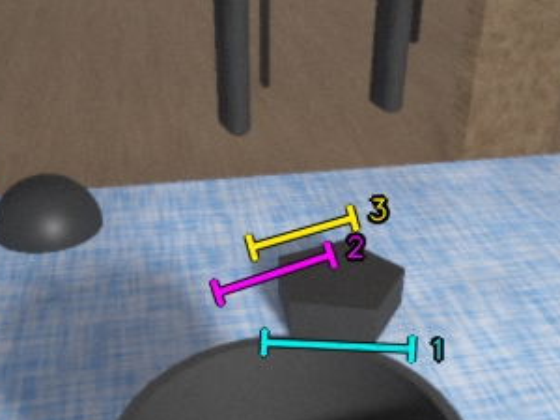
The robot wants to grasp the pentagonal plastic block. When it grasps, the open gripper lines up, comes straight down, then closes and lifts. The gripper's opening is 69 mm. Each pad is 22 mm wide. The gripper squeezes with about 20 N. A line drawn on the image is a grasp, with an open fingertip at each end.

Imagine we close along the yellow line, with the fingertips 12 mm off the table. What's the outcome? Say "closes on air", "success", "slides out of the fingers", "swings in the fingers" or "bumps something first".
closes on air
